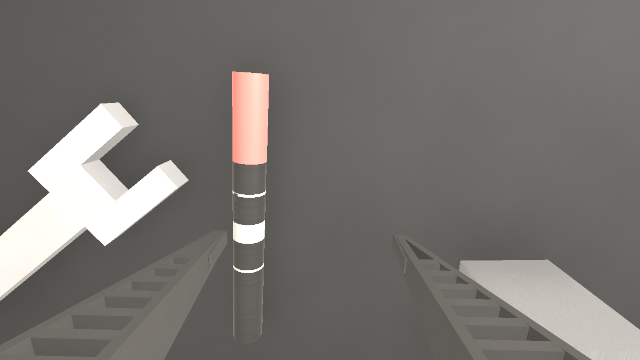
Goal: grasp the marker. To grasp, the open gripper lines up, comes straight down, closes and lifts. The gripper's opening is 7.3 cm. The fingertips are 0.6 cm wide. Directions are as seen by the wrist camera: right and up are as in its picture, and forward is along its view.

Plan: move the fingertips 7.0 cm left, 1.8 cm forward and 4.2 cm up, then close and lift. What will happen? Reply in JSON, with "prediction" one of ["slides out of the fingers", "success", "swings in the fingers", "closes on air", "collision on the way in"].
{"prediction": "collision on the way in"}

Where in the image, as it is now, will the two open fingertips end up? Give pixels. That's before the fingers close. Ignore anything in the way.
[96, 146] and [242, 149]

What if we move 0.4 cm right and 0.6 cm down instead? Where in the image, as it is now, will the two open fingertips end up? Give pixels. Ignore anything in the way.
[235, 251] and [400, 255]
